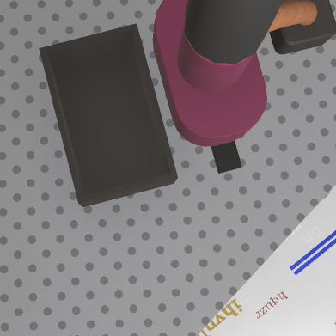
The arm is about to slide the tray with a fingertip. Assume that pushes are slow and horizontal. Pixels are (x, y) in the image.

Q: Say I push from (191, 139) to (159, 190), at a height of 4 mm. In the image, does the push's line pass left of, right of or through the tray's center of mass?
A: Right of it

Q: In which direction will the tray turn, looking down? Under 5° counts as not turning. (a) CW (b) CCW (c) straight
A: a
